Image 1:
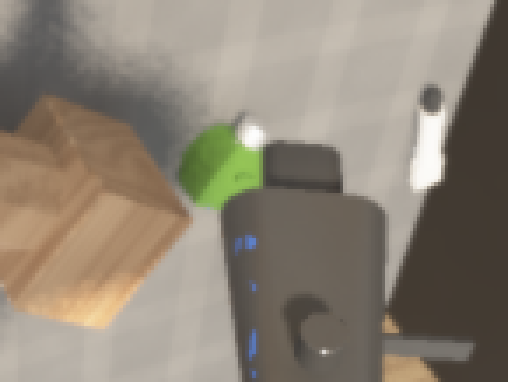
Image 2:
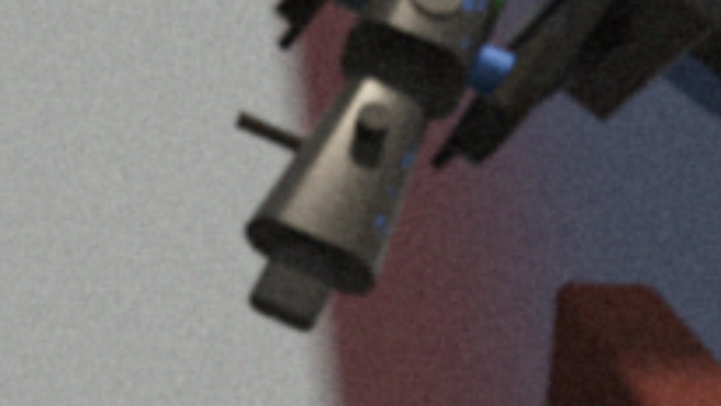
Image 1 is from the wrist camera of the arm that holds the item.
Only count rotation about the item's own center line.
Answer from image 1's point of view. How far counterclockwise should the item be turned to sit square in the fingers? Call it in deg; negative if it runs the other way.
15

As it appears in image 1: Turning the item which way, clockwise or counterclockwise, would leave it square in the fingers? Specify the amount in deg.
counterclockwise, 15°

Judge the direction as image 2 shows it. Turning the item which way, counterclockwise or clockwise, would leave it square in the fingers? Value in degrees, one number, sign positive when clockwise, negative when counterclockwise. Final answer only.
15
